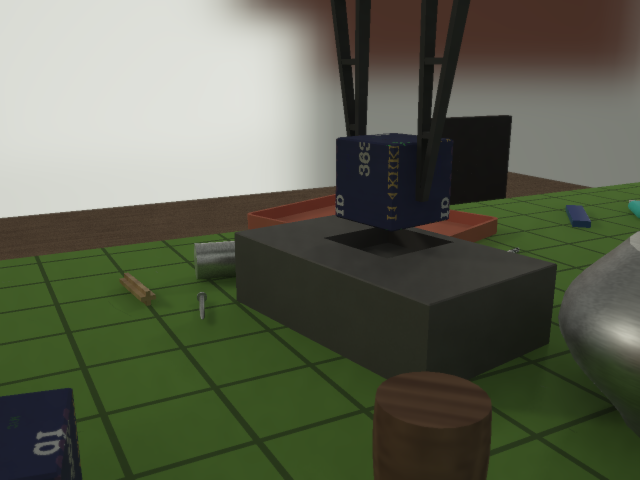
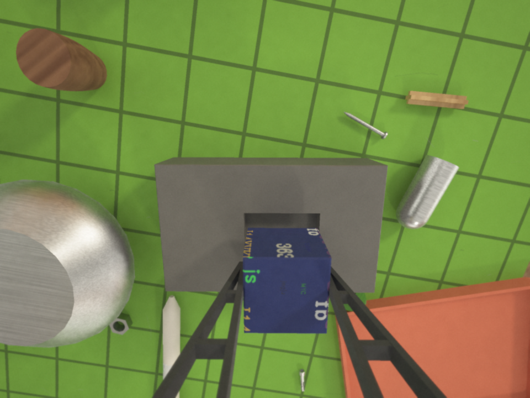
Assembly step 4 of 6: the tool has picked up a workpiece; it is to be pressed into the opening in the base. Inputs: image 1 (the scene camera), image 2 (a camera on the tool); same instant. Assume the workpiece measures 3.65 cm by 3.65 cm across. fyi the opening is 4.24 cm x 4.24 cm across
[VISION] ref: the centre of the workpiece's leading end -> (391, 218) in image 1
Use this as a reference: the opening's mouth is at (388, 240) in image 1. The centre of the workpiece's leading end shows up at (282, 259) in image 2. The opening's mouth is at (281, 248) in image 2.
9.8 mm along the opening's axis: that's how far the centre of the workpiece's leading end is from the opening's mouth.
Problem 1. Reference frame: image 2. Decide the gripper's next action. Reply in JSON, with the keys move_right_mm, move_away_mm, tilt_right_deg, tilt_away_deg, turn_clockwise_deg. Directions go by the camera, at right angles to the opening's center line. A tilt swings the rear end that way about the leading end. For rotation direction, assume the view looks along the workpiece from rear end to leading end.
{"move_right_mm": 0.2, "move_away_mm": -1.9, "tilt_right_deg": 0, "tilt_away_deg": 0, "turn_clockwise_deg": 0}
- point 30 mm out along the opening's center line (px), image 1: (390, 175)
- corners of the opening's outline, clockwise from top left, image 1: (323, 237), (388, 224), (454, 242), (387, 258)
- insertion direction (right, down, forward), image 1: [0.00, 0.97, 0.26]
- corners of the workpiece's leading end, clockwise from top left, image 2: (249, 228), (315, 228), (312, 288), (250, 288)
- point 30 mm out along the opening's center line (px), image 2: (284, 274)
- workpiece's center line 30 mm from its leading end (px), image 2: (285, 289)
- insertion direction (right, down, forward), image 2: [0.01, -0.25, 0.97]
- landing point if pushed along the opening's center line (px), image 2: (281, 251)
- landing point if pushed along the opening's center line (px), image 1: (390, 239)
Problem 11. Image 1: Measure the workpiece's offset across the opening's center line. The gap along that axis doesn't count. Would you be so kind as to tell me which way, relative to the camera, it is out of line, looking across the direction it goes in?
Away from the camera
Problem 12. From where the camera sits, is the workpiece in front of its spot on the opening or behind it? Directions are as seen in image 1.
behind
